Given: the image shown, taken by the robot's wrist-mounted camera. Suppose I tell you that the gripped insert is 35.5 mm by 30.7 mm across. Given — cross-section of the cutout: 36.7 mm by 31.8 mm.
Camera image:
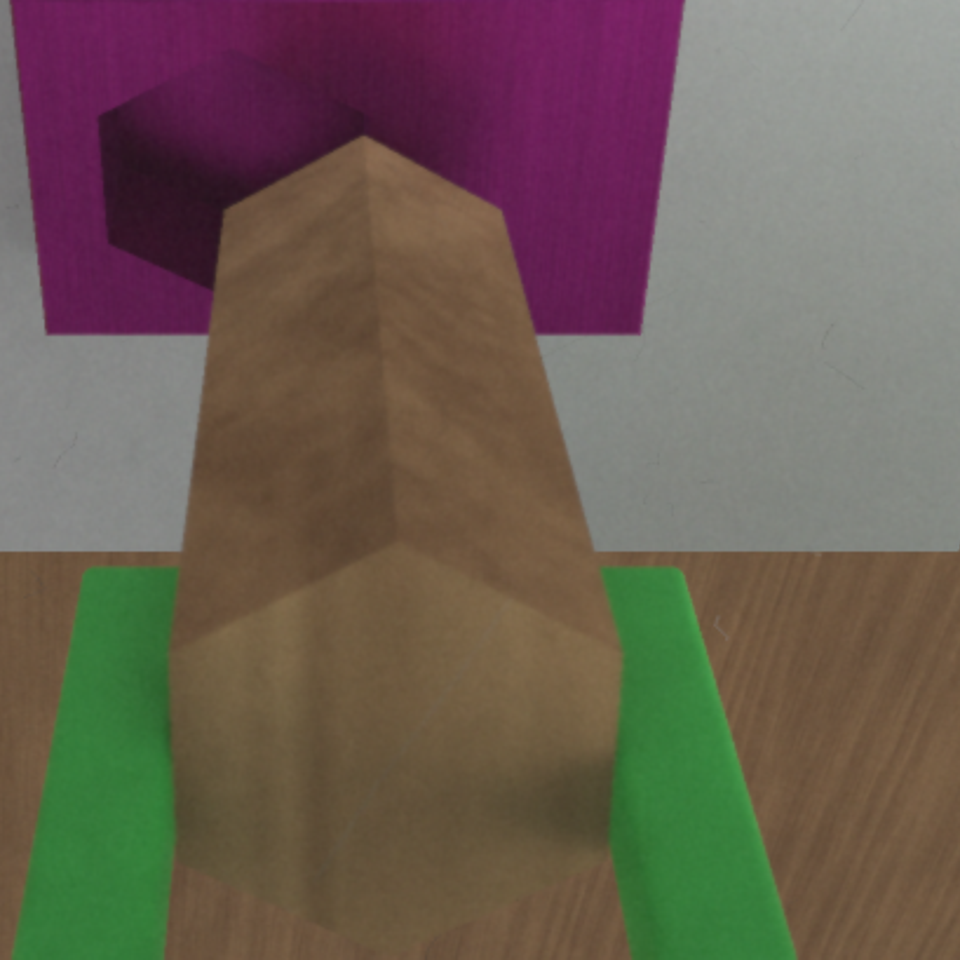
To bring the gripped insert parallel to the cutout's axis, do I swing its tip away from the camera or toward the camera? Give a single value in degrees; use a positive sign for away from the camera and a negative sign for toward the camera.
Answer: -12
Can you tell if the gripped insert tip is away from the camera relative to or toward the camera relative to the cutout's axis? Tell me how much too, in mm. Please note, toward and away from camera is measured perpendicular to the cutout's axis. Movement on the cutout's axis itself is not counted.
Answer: away, 3.1 mm
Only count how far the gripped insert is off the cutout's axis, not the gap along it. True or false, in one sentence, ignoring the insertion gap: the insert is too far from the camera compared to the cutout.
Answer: True, it is too far from the camera.
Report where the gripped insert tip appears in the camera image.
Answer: (362, 282)
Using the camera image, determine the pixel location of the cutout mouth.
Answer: (235, 181)
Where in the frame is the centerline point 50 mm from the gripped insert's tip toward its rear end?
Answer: (378, 538)
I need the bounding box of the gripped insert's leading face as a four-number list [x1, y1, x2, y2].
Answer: [224, 144, 500, 412]
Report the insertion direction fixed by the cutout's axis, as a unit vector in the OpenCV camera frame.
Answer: [0.00, -0.52, 0.85]
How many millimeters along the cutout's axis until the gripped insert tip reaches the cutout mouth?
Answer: 15.5 mm
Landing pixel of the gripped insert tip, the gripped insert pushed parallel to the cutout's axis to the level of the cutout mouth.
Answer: (359, 204)
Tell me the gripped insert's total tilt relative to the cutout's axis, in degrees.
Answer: 12 degrees
